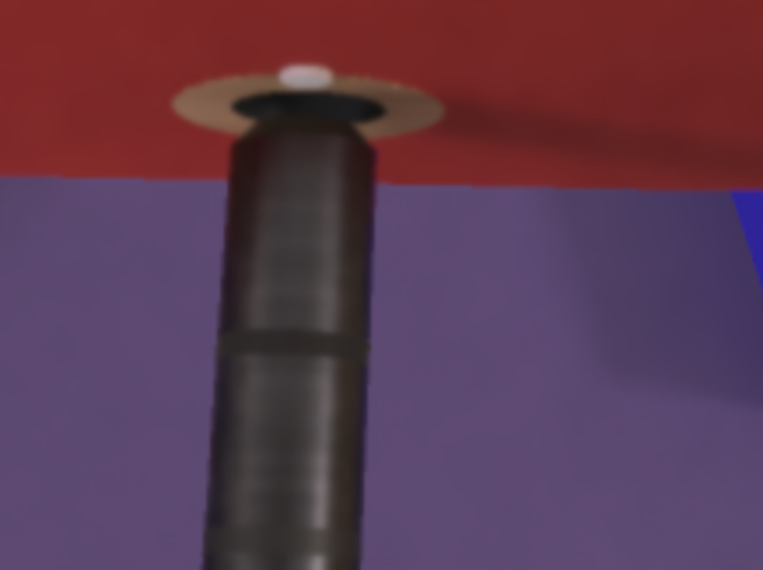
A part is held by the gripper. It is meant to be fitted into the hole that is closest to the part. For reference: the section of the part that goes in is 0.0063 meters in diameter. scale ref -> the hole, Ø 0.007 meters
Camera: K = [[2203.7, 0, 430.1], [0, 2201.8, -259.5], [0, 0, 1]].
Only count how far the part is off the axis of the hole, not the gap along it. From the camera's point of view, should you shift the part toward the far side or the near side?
The far side
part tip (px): (305, 127)
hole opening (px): (308, 108)
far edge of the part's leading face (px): (304, 139)
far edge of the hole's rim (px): (308, 126)
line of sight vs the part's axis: 76 degrees
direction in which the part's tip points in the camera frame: [0.03, -0.92, 0.40]
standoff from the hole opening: 1.4 mm
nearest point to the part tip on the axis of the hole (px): (307, 139)
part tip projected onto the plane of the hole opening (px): (306, 95)
